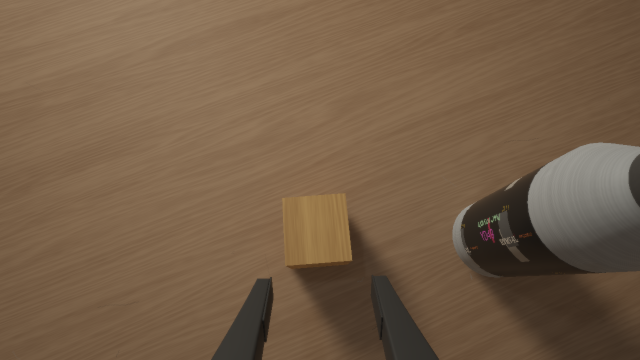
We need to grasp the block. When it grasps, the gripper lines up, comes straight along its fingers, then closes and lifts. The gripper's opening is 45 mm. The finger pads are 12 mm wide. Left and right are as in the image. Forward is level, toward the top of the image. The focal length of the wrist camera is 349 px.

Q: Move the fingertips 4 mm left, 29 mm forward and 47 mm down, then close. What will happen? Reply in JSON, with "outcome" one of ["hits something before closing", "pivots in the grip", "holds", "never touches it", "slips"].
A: {"outcome": "holds"}
